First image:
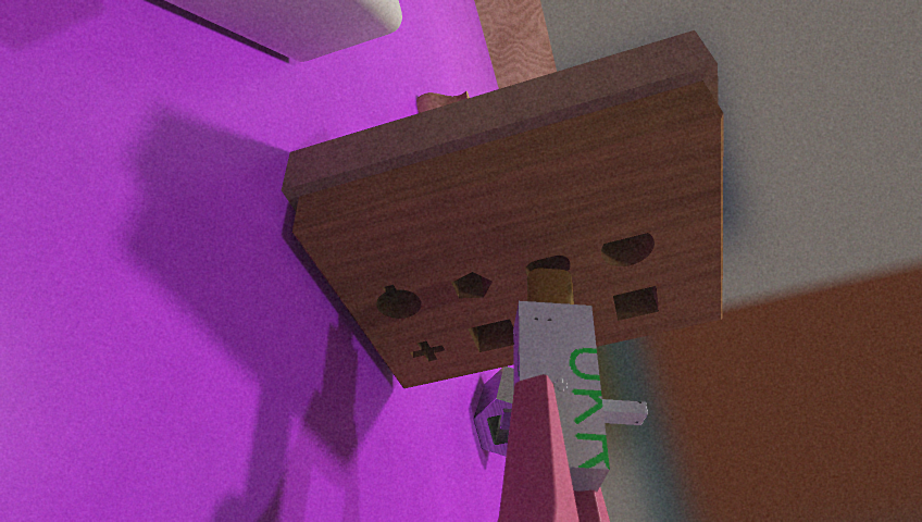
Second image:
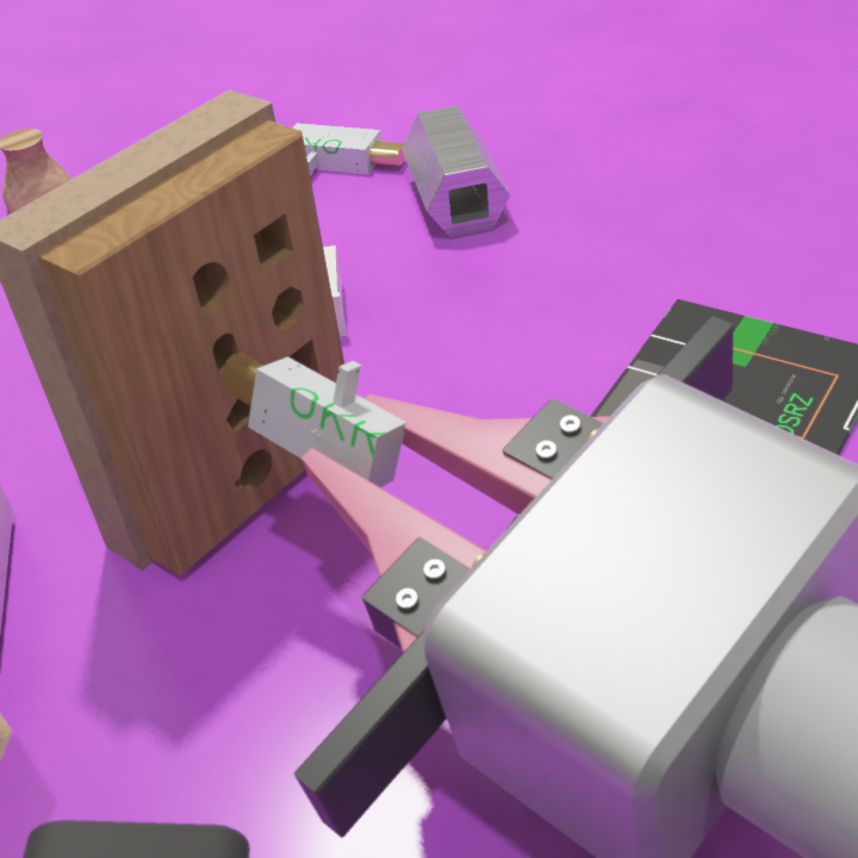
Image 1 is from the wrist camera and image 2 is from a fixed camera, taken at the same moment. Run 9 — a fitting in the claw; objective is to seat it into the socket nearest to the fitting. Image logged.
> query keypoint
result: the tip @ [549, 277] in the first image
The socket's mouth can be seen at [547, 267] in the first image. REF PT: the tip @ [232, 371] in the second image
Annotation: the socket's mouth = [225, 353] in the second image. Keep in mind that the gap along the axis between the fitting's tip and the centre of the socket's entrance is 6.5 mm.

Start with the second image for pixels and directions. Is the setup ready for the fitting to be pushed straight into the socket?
Not yet. Tilt the fitting's rear end 3° up in the image and 6° towards the camera, pivoting on its tip. Twist it 20° counterclockwise, as seen from its rear end. Shift the fitting 3 mm up in the image and 3 mm away from the camera. Then guide it straight in.

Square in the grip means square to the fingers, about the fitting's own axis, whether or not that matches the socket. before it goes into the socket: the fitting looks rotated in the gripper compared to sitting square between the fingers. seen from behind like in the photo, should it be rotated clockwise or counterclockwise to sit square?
counterclockwise

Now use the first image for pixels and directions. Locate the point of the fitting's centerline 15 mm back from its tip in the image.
[552, 333]

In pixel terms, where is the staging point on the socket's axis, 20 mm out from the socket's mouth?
[562, 336]

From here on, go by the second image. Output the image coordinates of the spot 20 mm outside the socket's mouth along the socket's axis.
[286, 382]

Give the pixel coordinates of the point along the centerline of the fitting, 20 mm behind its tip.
[297, 408]

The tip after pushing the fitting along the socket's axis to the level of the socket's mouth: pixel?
[213, 362]

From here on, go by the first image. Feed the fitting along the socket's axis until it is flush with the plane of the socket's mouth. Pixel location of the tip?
[544, 256]

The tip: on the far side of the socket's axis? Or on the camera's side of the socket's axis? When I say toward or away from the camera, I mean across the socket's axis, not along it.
Camera's side

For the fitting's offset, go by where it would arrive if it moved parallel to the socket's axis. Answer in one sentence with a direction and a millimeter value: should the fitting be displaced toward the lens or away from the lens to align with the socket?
It should be displaced 4 mm away from the lens.
